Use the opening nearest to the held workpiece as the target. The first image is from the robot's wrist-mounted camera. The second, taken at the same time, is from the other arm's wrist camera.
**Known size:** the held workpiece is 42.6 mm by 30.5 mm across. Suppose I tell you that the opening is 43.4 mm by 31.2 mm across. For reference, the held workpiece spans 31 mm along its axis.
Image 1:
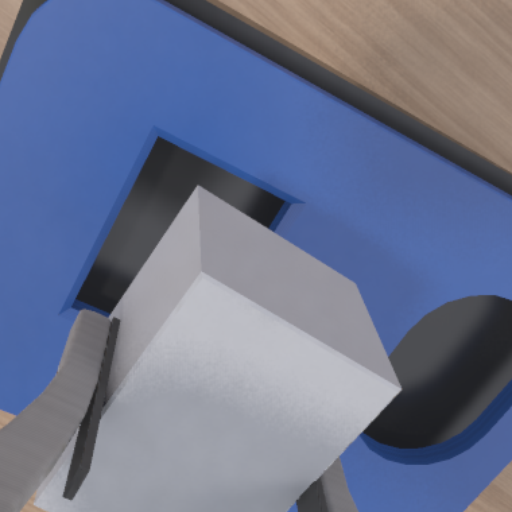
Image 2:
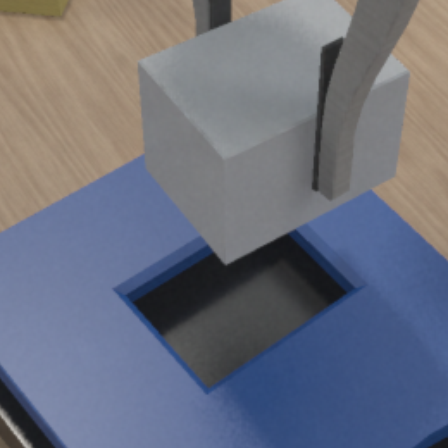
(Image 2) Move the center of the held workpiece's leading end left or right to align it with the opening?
Left
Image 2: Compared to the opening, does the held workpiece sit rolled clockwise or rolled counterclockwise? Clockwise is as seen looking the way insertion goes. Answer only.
Clockwise
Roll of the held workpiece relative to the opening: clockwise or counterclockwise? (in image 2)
Clockwise
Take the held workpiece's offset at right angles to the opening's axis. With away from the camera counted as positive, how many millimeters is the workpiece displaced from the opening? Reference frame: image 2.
2.9 mm
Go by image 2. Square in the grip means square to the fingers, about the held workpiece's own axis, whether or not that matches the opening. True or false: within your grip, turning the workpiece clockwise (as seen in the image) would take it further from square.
True
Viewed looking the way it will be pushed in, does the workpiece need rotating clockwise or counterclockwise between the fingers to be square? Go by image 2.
counterclockwise
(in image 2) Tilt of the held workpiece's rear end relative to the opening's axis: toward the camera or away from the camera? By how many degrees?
Away, 1.8°
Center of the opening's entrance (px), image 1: [177, 261]
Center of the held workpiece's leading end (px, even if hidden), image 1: [204, 333]
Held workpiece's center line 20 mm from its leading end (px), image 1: [207, 402]
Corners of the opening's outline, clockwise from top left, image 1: [158, 138], [293, 207], [194, 364], [69, 312]
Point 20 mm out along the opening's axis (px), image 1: [180, 306]
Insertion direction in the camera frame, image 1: [-0.04, -0.52, 0.85]
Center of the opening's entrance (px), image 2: [242, 286]
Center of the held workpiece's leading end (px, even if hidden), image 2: [271, 173]
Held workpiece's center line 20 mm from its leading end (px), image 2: [273, 107]
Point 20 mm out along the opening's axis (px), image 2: [245, 234]
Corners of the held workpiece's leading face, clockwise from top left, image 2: [148, 170], [311, 94], [392, 177], [226, 263]
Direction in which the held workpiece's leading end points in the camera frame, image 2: [-0.09, 0.67, 0.74]
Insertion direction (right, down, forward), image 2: [-0.11, 0.64, 0.76]
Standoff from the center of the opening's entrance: 37.7 mm
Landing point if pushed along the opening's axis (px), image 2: [263, 277]
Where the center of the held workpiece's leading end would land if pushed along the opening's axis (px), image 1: [194, 242]
